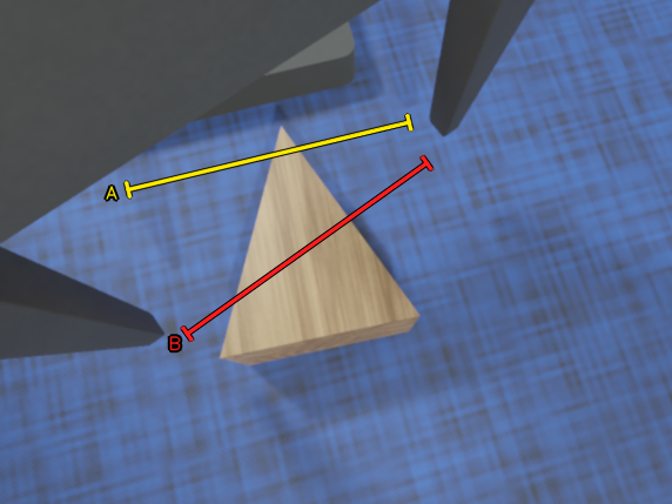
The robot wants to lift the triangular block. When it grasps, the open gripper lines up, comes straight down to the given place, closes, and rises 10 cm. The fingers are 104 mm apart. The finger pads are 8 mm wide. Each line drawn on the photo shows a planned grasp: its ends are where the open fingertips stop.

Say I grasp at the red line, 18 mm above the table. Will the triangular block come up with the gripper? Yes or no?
Yes
